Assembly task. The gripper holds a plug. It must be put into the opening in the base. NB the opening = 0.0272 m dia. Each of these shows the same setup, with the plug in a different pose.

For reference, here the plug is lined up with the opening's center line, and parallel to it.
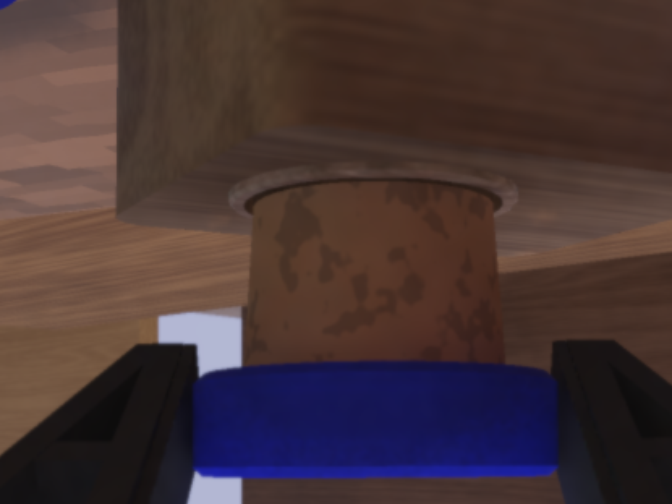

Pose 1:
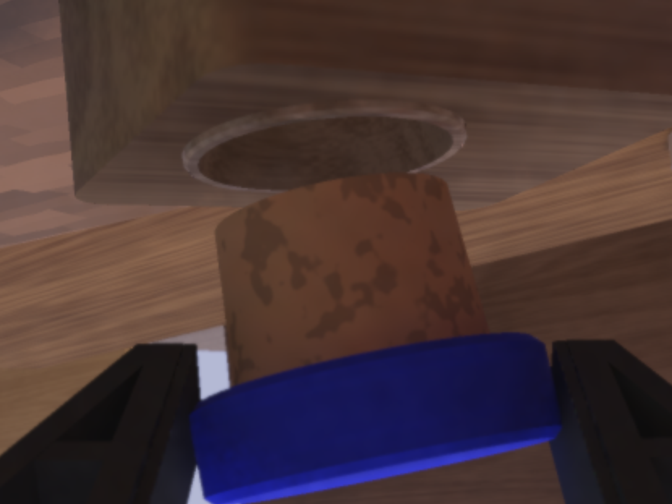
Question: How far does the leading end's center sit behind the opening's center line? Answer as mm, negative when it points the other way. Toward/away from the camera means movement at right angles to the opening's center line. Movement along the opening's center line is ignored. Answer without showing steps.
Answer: 0.0
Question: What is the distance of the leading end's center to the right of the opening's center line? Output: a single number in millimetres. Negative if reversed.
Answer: 0.0
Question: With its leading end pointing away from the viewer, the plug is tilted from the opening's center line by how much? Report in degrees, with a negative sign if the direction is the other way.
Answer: 1
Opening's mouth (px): (325, 156)
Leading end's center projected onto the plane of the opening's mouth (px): (325, 156)
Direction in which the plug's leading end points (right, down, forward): [-0.20, -0.97, 0.11]
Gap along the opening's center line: 6.0 mm

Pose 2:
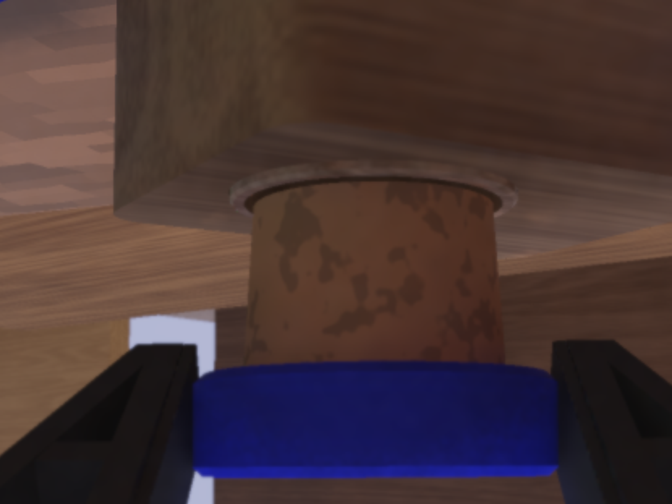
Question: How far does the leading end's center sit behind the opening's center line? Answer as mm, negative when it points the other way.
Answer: -0.2
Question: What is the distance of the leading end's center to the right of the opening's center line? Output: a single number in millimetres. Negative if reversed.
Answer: 0.0
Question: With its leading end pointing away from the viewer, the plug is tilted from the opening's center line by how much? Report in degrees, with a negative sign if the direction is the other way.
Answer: 0
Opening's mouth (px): (373, 206)
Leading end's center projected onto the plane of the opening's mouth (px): (373, 206)
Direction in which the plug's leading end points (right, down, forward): [-0.01, -1.00, 0.08]
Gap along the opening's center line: 0.3 mm

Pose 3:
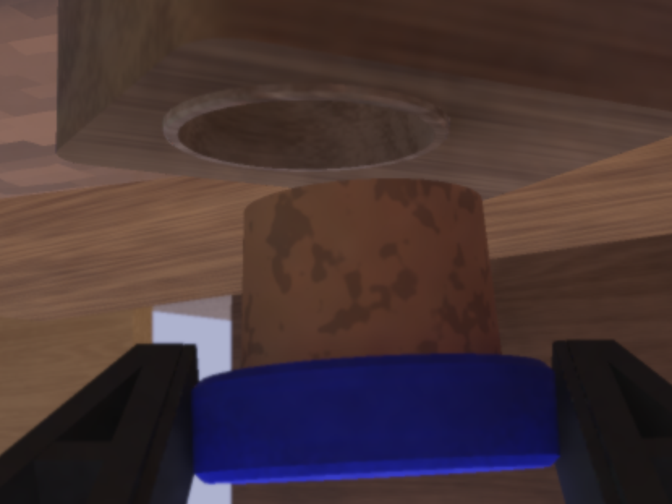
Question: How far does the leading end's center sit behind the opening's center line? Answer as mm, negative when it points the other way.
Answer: 0.2
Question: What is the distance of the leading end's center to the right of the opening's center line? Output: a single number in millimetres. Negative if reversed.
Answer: 5.9
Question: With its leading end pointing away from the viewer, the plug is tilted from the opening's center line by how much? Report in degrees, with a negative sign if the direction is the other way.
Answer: 1
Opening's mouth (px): (306, 138)
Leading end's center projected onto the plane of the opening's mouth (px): (362, 138)
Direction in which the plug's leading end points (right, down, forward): [-0.05, -0.99, 0.10]
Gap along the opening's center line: 7.6 mm

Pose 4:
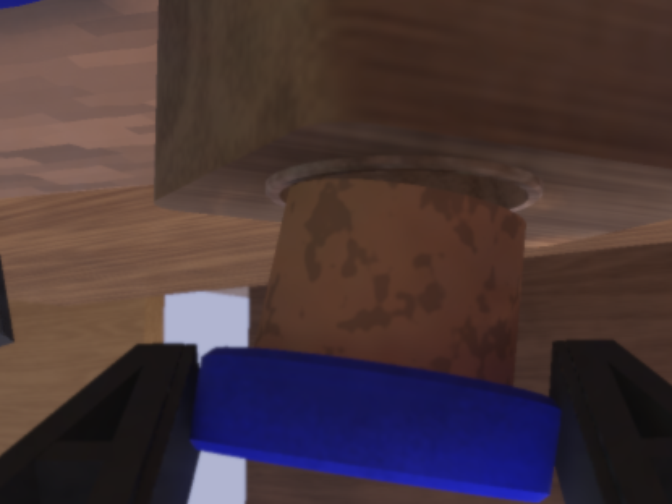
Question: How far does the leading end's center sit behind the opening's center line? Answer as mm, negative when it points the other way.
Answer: -5.4
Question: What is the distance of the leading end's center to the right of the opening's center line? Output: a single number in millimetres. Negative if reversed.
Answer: 0.4
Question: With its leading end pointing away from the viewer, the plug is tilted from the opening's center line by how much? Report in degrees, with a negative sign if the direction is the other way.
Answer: 1
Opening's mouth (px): (403, 198)
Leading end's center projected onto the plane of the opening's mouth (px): (407, 188)
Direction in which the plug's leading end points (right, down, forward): [0.15, -0.99, 0.06]
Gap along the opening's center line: 2.4 mm

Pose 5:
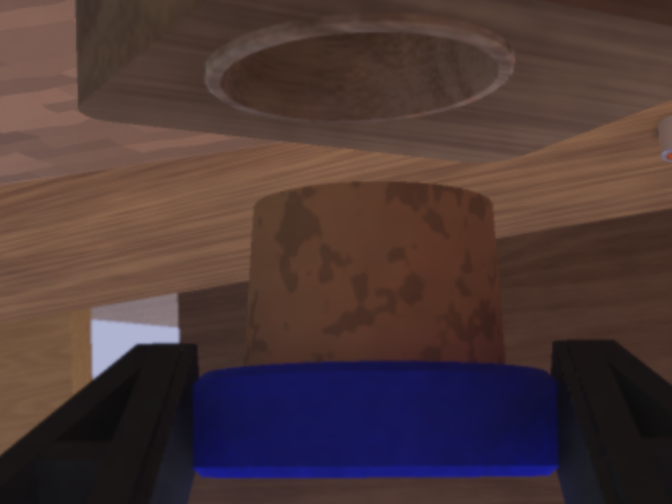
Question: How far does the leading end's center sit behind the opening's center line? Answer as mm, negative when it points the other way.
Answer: 10.0
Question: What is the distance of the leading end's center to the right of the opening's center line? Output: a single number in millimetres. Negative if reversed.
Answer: 0.8
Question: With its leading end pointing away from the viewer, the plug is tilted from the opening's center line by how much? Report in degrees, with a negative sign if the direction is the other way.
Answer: 0
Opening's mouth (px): (359, 81)
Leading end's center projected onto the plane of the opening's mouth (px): (368, 110)
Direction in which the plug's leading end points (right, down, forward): [-0.01, -1.00, 0.08]
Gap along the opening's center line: 10.6 mm

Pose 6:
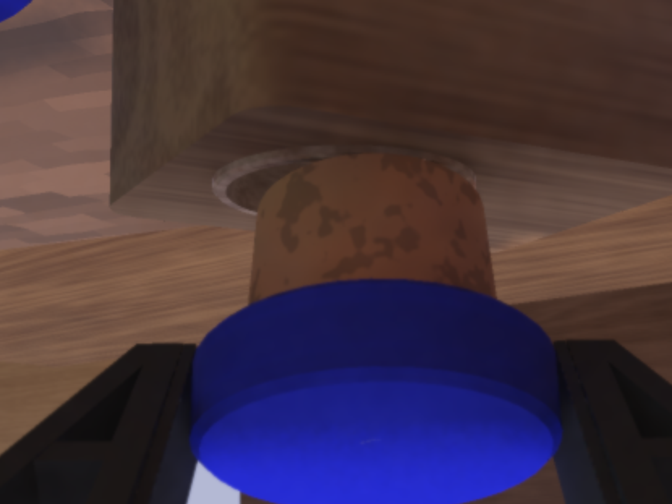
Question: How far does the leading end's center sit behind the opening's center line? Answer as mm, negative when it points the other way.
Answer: -4.6
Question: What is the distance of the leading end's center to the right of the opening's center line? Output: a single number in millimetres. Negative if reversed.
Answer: 2.9
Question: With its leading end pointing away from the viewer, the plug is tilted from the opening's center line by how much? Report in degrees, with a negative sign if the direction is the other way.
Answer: 19
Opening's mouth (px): (344, 193)
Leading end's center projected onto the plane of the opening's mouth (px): (370, 182)
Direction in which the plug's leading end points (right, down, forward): [-0.01, -0.90, 0.43]
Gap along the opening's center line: 4.2 mm

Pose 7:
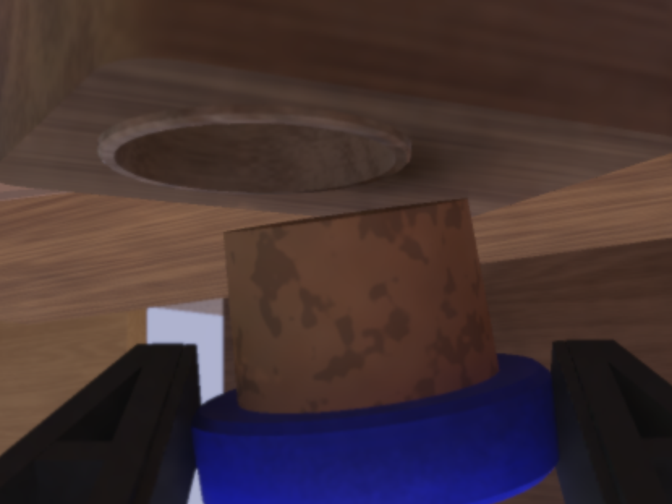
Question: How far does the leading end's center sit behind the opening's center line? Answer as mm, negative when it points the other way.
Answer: 6.3
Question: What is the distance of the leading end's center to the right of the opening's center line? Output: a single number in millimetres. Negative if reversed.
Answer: 8.9
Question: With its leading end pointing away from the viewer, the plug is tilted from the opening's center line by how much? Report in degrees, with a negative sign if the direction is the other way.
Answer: -12
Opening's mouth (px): (255, 161)
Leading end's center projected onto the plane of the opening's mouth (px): (345, 176)
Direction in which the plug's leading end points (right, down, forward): [-0.14, -0.98, -0.14]
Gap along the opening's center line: 4.0 mm
